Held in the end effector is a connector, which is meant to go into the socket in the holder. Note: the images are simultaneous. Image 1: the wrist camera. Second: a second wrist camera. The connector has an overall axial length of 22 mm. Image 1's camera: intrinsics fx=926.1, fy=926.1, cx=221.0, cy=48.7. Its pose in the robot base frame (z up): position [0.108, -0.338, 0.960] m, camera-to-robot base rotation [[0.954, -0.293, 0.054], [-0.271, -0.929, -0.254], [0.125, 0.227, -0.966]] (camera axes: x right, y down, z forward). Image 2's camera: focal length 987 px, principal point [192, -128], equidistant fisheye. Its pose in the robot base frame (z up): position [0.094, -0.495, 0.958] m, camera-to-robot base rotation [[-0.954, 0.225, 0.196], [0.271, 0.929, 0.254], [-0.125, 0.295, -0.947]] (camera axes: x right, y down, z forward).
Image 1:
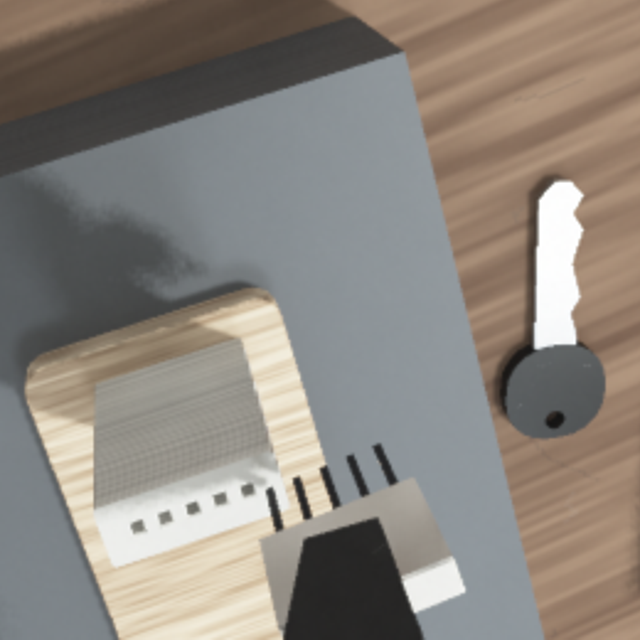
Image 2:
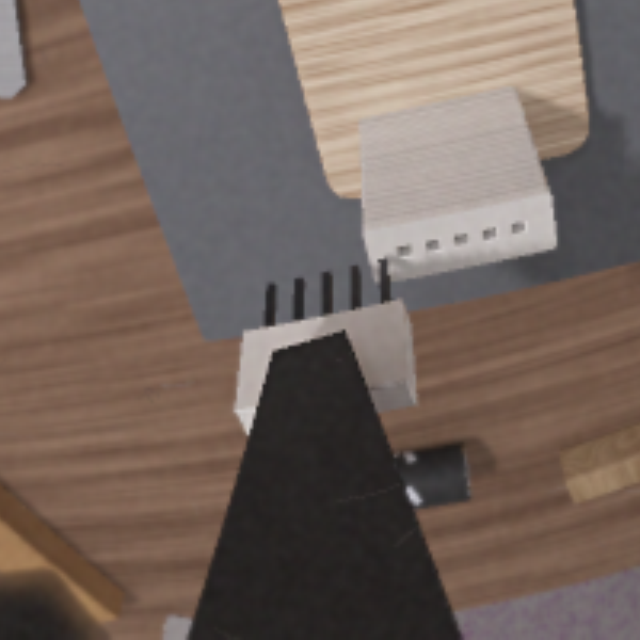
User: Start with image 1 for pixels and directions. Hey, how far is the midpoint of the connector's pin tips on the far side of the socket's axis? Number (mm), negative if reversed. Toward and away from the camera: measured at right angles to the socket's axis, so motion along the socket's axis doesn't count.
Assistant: -2
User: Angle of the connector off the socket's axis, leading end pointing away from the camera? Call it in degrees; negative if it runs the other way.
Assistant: +2
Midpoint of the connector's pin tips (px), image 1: [324, 469]
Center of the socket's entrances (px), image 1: [192, 509]
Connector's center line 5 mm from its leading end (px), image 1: [333, 497]
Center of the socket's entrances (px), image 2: [461, 240]
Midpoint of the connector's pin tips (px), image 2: [327, 274]
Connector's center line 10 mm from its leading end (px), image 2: [327, 332]
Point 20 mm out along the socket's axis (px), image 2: [480, 356]
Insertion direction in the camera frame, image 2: [0.12, -0.30, 0.95]
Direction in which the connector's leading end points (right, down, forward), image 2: [0.11, -0.33, 0.94]
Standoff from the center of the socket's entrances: 1 mm
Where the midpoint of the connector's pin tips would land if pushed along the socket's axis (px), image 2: [327, 268]
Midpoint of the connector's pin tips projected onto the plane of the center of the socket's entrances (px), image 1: [321, 463]
